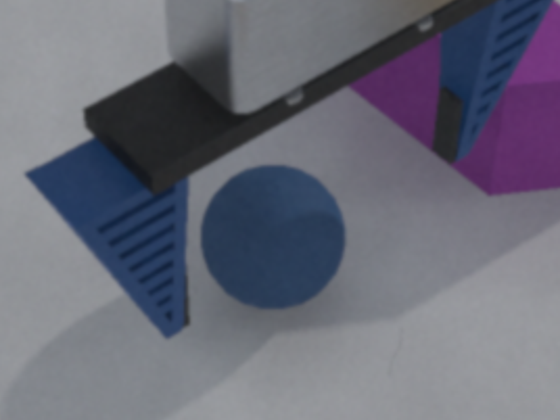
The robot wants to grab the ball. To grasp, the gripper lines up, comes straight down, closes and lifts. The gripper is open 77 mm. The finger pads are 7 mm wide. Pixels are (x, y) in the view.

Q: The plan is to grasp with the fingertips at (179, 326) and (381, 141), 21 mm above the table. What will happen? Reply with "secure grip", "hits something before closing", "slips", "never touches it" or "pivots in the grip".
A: secure grip
